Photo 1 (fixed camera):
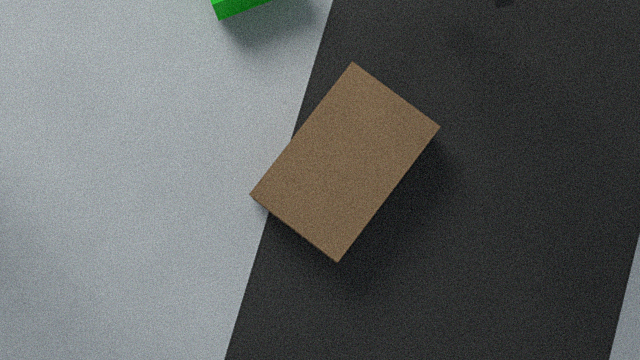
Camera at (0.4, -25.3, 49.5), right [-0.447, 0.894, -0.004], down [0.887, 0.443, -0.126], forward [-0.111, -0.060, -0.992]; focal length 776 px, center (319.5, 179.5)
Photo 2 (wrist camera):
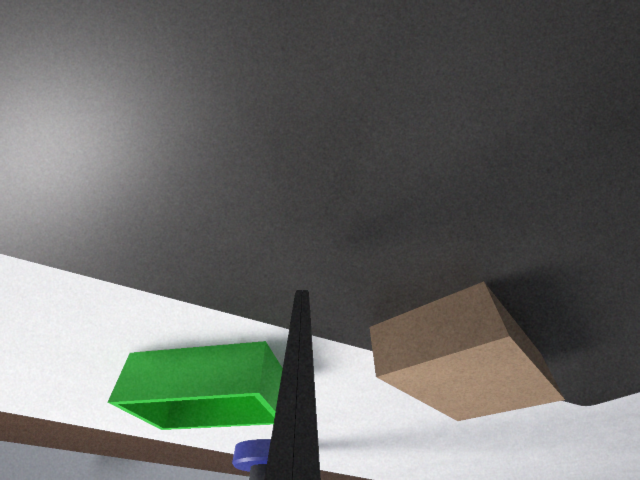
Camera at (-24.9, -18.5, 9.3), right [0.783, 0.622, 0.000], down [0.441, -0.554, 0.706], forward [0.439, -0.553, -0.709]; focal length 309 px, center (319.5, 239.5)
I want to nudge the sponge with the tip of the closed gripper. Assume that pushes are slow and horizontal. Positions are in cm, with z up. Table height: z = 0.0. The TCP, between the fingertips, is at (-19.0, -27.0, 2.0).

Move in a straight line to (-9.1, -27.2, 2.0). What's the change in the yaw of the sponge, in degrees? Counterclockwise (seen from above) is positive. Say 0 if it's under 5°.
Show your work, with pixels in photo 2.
The push goes from (302, 292) to (446, 361).
In photo 2, it goes mostly right.
The center of mass is at (468, 363). Projected to the push's height, it's at (471, 372).
The push's line passes through the center of mass.
Pushing right, through the center of mass, slides it with almost no turn.
Answer: 0
